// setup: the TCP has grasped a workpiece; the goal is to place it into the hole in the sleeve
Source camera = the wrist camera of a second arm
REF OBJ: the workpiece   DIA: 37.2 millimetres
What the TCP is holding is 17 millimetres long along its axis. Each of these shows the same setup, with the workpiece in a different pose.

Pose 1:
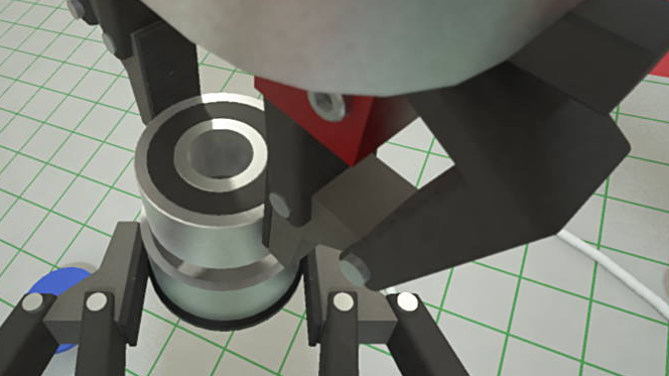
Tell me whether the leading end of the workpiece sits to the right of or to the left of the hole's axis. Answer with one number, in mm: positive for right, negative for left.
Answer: 0

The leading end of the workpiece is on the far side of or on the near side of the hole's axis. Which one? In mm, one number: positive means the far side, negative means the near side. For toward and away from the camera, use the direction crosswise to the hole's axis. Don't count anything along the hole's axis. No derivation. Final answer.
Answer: 0

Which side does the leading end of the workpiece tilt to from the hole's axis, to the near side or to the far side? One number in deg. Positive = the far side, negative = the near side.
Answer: 0

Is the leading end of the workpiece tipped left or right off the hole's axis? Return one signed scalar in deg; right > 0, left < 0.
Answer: 0

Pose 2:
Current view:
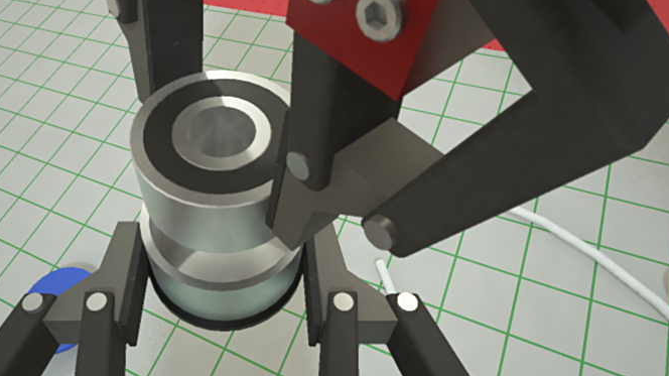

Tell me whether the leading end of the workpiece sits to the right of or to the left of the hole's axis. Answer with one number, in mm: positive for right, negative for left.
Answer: 0

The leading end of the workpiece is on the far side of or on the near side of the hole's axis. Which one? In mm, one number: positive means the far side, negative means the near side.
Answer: 0

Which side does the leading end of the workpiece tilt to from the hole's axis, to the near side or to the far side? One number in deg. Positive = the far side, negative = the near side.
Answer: 0

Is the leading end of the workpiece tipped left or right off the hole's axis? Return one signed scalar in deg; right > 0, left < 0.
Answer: 0

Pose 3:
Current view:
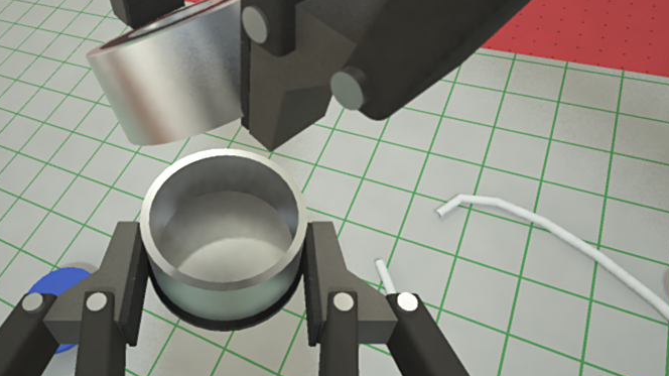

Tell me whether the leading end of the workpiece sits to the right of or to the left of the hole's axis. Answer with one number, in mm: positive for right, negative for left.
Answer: -1

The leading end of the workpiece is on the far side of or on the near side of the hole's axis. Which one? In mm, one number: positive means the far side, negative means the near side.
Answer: 5

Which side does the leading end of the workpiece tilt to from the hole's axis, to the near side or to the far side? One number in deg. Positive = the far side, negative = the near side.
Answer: -30

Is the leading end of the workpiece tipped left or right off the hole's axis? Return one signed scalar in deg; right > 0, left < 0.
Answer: 19

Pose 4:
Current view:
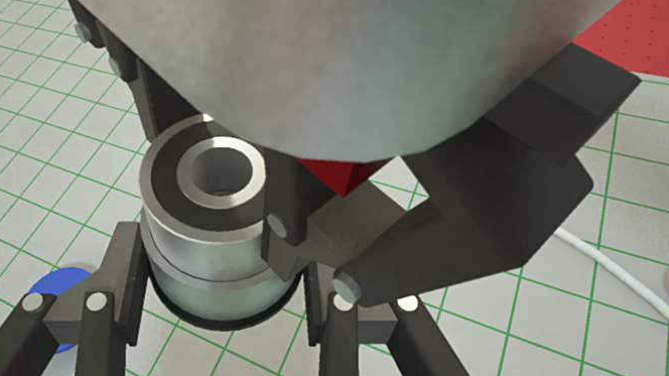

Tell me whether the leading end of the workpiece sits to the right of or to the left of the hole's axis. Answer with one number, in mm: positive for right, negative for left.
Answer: 0

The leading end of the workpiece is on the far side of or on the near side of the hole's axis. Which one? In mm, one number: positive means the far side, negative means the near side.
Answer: 0

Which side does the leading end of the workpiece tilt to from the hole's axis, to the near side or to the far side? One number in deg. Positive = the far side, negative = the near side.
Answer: 0

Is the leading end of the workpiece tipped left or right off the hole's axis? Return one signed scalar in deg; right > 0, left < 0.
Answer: 0

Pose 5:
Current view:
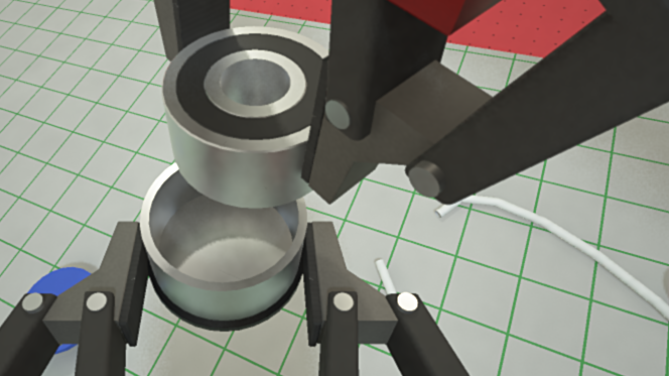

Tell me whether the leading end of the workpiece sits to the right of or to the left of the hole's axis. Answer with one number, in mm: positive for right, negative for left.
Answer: 8

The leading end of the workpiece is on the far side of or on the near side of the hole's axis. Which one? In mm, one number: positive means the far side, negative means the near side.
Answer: 6

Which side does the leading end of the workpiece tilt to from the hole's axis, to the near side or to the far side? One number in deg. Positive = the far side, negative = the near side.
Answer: -1

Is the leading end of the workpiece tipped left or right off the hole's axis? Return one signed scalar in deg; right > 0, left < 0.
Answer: 1

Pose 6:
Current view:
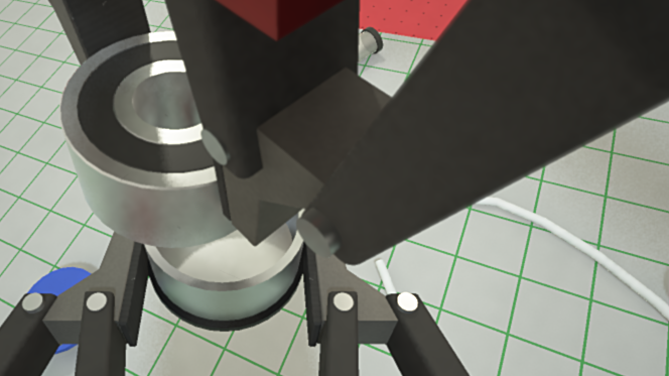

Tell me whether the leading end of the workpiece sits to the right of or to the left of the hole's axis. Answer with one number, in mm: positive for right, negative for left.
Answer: -9

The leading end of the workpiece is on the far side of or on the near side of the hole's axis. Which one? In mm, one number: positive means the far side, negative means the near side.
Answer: -6

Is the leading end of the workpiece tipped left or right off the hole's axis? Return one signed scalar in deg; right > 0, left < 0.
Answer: -4

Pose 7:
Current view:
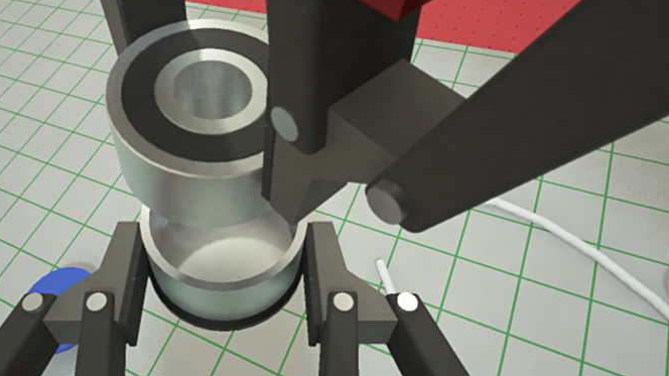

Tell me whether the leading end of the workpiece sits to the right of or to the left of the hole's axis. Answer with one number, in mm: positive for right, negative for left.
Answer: -2

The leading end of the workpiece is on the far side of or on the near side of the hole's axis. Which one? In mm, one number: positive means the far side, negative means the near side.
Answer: -1

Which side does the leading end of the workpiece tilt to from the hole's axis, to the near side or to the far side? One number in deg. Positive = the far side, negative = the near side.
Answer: 4

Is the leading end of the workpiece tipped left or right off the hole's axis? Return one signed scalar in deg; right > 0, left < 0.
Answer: -3
